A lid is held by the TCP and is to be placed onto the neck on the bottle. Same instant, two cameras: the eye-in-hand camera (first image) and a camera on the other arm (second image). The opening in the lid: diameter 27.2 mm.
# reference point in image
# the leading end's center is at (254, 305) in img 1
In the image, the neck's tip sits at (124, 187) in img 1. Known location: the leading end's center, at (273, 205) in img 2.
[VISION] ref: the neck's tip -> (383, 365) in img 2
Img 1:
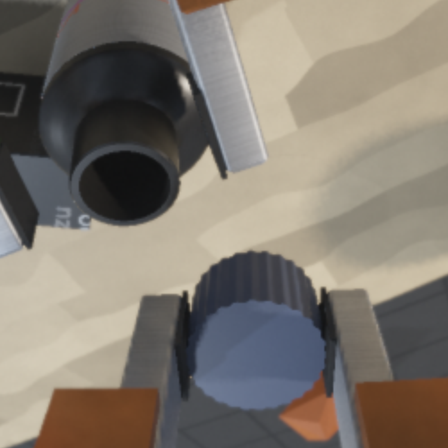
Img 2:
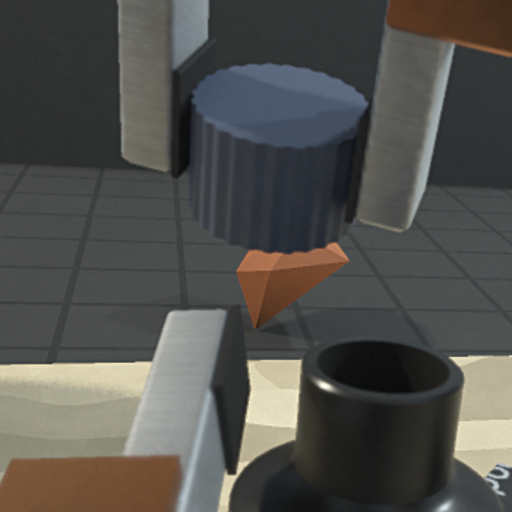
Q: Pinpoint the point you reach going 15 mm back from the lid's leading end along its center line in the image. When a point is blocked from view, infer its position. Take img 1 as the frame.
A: (255, 342)

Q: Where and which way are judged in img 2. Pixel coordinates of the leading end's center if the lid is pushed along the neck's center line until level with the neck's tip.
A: (268, 288)

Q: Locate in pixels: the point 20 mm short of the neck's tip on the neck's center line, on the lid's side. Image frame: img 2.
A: (396, 245)

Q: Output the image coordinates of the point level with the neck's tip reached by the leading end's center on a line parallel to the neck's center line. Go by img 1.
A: (246, 257)

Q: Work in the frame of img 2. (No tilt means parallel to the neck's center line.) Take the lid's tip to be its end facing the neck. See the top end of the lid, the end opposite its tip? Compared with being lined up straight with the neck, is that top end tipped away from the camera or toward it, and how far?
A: Toward the camera, 18.9 degrees.

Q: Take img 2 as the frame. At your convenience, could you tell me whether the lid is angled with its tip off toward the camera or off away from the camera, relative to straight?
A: Away

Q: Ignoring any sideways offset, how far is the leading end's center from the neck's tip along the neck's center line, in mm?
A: 16.4 mm

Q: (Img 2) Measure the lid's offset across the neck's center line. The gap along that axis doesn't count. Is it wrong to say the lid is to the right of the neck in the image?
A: Yes

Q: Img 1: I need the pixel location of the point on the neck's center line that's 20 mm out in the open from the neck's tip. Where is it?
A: (123, 249)

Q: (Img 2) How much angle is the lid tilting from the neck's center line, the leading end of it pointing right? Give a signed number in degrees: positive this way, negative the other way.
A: -2.6

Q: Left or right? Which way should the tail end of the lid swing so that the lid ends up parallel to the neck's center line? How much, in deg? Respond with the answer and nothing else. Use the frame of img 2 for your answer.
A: 2.6° left

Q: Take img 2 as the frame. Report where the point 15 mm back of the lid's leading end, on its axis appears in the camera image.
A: (280, 134)

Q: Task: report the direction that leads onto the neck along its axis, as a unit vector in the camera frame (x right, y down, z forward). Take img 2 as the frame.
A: [-0.10, 0.94, 0.32]

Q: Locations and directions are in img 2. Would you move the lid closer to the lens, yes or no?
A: Yes

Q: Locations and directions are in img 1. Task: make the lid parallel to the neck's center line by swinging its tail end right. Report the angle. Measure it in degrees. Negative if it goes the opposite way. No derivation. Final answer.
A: 6.8

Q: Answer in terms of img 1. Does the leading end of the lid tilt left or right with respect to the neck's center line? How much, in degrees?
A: 6.8° right
